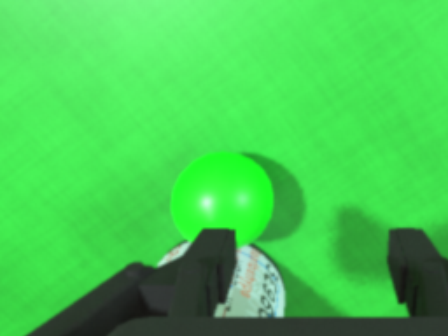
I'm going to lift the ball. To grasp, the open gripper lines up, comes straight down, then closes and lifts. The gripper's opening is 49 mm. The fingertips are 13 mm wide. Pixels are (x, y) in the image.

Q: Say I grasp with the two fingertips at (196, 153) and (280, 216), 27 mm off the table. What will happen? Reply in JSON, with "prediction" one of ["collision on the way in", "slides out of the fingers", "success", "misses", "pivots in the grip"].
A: {"prediction": "success"}
